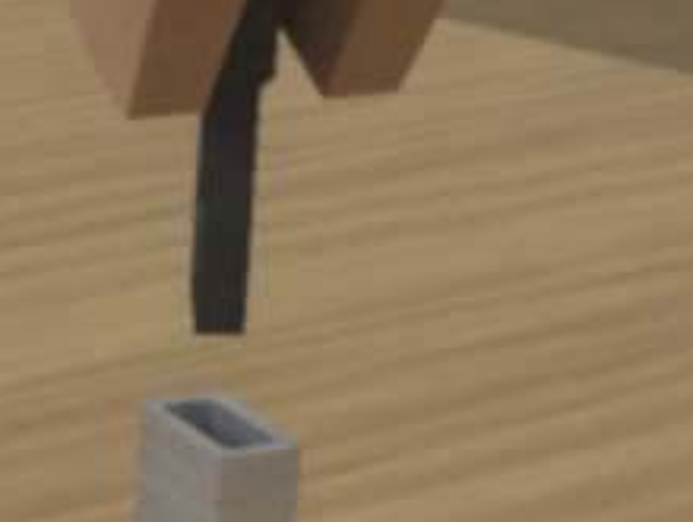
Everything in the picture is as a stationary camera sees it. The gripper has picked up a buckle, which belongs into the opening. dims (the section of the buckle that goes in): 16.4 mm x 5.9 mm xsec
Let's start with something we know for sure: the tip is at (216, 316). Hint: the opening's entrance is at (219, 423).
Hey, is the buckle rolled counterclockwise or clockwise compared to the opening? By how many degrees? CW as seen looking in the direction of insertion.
Clockwise, 25.3°

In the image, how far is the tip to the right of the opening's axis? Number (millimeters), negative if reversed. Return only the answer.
-1.2

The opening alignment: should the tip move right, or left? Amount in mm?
Right, 1.2 mm

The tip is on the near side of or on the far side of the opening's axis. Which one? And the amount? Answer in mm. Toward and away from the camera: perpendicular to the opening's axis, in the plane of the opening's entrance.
Near side, 2.8 mm

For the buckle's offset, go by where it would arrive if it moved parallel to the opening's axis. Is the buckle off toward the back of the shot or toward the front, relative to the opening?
Toward the front

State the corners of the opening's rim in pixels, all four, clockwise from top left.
(159, 405), (212, 398), (282, 442), (227, 450)

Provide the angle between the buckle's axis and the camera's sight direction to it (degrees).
73.0°

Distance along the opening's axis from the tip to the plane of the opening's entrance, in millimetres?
14.3 mm

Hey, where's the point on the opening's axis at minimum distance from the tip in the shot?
(226, 309)

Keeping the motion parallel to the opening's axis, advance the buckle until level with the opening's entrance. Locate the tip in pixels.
(209, 430)

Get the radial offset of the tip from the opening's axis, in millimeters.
3.0 mm
